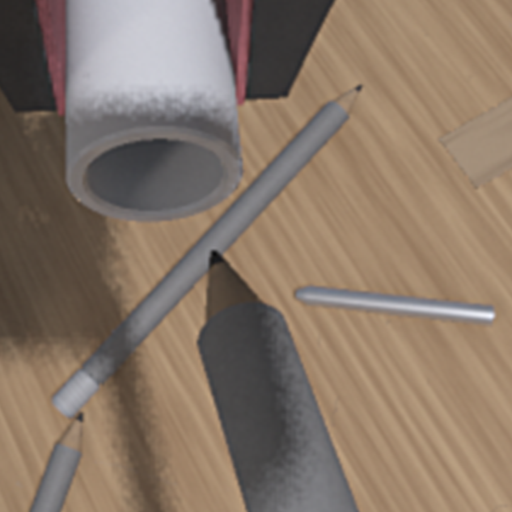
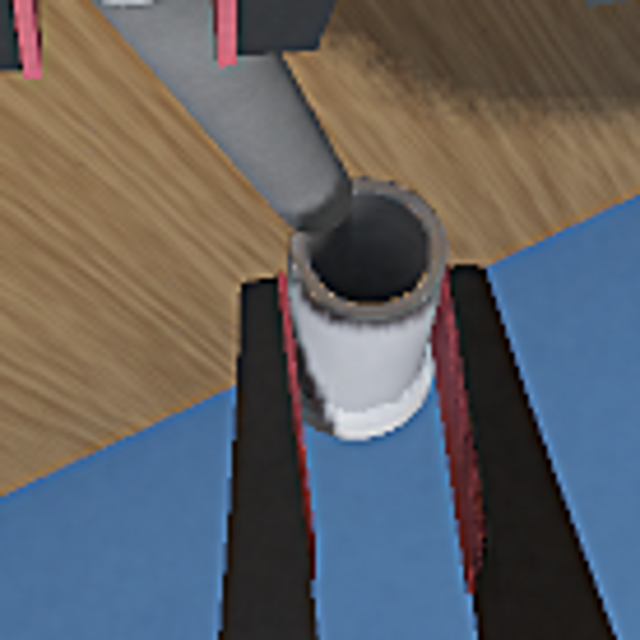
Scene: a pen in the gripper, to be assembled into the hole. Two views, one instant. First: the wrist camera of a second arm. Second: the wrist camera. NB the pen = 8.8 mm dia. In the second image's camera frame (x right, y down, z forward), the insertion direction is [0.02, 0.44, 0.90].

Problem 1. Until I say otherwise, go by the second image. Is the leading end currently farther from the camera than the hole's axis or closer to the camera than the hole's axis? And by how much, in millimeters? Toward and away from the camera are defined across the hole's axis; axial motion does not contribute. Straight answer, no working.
0.3 mm farther

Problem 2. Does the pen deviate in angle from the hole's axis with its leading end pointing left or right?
right

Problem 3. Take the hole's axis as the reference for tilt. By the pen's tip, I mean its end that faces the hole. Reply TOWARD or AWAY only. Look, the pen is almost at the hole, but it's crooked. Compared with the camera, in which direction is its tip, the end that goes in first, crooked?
AWAY

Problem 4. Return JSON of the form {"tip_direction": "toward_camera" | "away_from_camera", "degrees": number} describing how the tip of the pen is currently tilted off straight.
{"tip_direction": "away_from_camera", "degrees": 19}
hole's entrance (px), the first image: (155, 179)
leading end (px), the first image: (213, 252)
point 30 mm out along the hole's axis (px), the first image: (169, 455)
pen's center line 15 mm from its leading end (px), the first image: (250, 361)
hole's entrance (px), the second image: (368, 246)
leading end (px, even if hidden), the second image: (322, 207)
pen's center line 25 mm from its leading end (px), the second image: (301, 177)
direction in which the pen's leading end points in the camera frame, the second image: [0.16, 0.13, 0.98]
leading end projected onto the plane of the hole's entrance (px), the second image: (319, 238)
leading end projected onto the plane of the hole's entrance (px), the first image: (208, 184)

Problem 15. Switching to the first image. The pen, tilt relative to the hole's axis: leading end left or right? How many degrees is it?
10° left

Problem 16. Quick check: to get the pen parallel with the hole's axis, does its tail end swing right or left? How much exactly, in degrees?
10° left

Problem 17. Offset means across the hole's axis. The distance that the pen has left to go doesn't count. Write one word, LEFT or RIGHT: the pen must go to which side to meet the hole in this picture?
LEFT

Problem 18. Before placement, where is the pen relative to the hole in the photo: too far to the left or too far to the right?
It's too far to the right.
